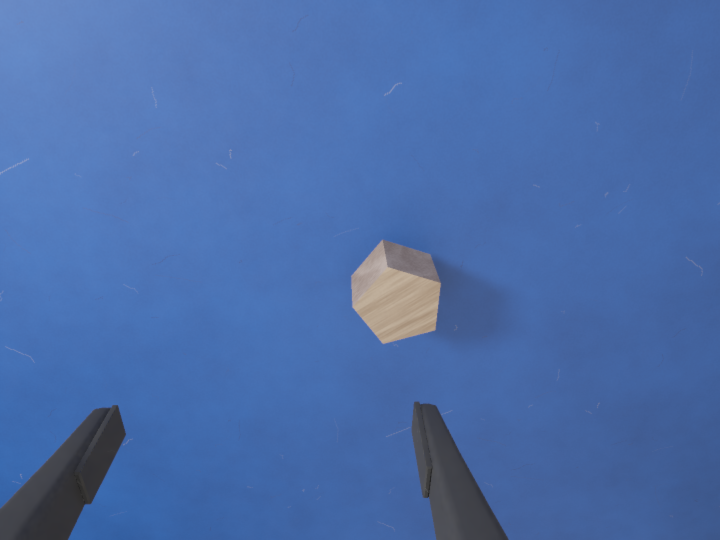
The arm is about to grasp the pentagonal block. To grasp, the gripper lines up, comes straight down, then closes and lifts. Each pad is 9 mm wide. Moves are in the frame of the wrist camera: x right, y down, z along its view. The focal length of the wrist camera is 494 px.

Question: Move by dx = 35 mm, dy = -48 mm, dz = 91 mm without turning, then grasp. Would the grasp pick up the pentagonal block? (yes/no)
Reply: no

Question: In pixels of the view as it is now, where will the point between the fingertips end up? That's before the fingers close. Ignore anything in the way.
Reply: (392, 239)
